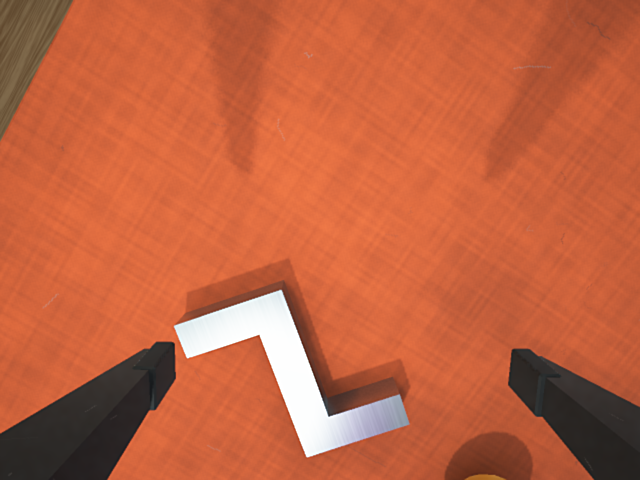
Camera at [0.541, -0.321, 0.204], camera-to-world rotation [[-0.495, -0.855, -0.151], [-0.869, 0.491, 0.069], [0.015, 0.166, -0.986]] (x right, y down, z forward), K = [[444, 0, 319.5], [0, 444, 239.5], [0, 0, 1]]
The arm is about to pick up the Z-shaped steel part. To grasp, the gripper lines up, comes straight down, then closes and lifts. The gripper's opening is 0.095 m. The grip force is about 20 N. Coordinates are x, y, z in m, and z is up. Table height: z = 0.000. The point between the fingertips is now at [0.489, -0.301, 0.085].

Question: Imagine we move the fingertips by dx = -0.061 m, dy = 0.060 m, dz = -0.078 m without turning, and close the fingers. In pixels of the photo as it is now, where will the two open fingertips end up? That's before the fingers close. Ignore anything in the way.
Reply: [188, 452] and [383, 455]

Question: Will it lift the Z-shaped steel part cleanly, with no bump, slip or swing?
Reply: No
